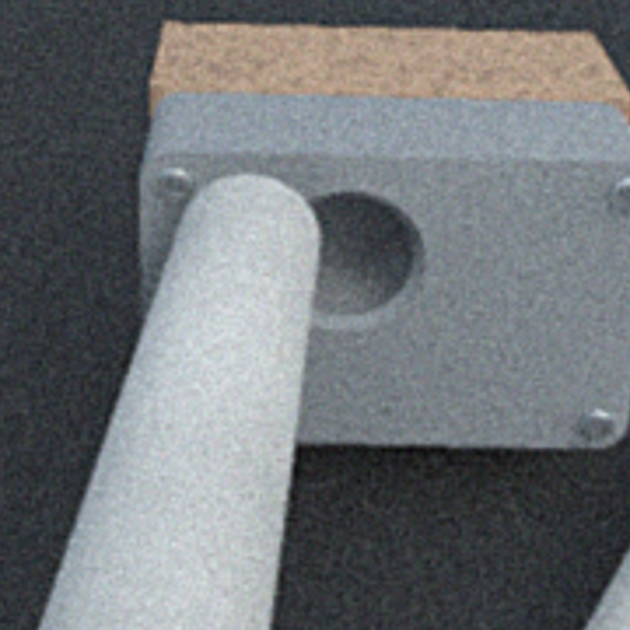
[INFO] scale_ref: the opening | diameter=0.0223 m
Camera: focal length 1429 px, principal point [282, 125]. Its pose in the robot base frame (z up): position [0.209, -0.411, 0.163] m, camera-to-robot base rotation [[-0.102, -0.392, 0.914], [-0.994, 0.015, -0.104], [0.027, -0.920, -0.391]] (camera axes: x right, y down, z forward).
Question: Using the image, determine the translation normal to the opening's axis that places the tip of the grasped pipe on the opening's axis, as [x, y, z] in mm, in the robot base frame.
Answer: [-1.6, -15.7, -7.0]
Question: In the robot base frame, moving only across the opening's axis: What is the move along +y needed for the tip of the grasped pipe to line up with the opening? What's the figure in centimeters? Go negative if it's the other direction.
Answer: -1.57
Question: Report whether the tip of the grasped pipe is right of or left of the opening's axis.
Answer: Left
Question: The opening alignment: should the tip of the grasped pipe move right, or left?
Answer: Right
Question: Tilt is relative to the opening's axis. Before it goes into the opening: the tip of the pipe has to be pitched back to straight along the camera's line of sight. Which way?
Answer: Toward the lens
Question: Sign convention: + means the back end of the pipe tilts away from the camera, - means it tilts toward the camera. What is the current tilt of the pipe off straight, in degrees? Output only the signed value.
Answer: -1.8
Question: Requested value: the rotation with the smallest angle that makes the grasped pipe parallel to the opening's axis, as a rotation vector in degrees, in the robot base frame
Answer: [0, -2, 5]
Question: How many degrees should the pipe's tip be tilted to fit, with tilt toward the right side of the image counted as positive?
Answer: -4.7°
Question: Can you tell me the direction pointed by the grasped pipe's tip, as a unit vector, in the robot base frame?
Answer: [0.98, -0.18, -0.03]
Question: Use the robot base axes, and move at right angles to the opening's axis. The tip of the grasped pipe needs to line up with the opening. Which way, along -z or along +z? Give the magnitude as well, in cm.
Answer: -z, 0.70 cm
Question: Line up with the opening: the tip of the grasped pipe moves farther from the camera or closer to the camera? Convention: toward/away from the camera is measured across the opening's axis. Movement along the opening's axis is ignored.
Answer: Farther
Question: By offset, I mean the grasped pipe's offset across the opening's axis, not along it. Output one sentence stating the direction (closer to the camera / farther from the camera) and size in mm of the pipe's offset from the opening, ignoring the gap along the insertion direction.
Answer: The pipe is 7.8 mm closer to the camera.
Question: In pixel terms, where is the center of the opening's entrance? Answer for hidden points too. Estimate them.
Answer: [346, 262]
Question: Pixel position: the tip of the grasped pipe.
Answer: [249, 239]
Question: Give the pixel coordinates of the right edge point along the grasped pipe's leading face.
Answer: [319, 240]
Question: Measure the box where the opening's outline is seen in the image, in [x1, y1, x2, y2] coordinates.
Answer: [278, 201, 414, 321]
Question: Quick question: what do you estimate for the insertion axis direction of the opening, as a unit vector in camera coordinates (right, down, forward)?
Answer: [0.00, -0.39, 0.92]
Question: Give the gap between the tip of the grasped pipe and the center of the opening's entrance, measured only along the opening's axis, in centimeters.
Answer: 0.60 cm
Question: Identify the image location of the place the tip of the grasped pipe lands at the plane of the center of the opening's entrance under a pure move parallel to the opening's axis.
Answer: [250, 222]
